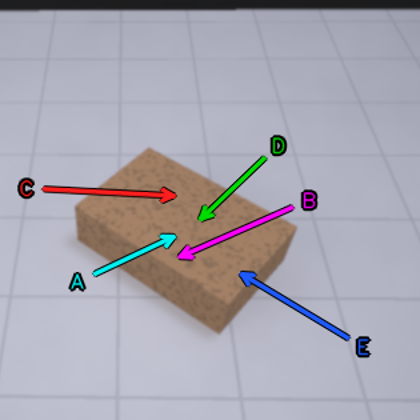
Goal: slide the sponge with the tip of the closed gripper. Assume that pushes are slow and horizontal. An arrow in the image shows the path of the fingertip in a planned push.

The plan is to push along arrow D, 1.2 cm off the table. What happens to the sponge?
It slides along with almost no turn.
